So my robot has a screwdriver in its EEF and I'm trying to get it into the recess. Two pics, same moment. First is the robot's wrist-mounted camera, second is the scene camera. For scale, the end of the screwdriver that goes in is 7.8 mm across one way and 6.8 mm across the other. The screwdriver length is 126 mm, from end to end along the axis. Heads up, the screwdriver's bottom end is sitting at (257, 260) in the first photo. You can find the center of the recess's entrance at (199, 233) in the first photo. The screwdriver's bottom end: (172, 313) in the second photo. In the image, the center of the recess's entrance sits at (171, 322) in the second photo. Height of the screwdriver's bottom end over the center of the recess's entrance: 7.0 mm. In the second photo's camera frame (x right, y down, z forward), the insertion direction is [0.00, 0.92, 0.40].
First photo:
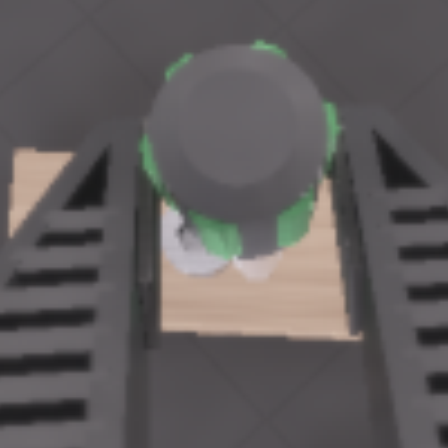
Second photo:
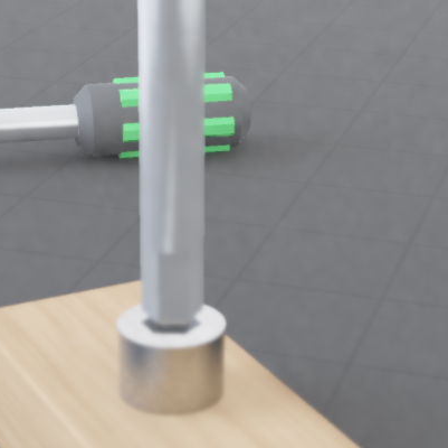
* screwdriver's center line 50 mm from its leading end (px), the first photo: (252, 226)
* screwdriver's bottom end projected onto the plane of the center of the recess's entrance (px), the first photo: (257, 264)

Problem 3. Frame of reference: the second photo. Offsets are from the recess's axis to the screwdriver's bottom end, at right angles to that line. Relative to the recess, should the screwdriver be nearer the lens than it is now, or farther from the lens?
Farther

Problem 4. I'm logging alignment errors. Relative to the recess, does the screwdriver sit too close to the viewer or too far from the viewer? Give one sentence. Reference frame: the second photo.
It sits too close to the viewer.

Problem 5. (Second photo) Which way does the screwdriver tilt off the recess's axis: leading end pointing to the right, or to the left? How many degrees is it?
0°
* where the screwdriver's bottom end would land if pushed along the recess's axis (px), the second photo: (172, 363)

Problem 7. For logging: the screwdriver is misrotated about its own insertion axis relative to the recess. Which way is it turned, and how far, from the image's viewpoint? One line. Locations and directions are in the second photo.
counterclockwise 7 degrees

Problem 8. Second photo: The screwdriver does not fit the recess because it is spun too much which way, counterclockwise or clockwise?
counterclockwise
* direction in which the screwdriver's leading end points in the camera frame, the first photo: [-0.04, 0.15, 0.99]
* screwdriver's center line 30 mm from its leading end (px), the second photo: (171, 85)
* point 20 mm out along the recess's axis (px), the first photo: (193, 219)
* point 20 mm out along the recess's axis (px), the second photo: (170, 184)
